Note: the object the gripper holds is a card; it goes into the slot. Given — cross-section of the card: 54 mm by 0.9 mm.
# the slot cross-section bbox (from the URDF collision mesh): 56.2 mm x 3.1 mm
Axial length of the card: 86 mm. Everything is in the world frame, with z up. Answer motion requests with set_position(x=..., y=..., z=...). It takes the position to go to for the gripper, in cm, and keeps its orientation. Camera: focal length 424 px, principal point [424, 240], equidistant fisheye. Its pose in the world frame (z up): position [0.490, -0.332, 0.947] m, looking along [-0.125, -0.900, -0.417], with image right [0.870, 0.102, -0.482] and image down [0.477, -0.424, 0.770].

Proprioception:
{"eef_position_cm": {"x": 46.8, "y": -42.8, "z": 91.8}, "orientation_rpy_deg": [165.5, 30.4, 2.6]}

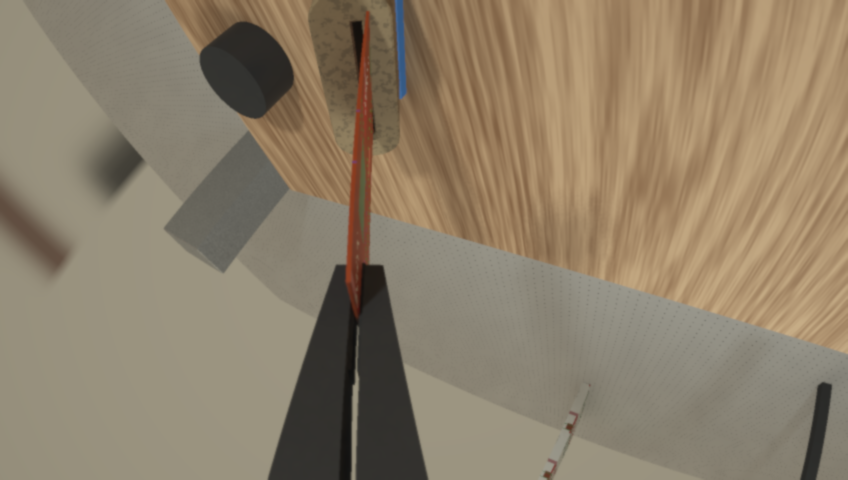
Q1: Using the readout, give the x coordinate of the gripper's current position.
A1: 46.8 cm
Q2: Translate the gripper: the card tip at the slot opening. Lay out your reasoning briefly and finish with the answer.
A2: Now at {"x": 46.8, "y": -42.8, "z": 91.8}
Move by {"x": -0.1, "y": -0.5, "z": 0.1}
x: 46.8 - 0.1 = 46.7
y: -42.8 - 0.5 = -43.3
z: 91.8 + 0.1 = 91.9
=> set_position(x=46.7, y=-43.3, z=91.9)
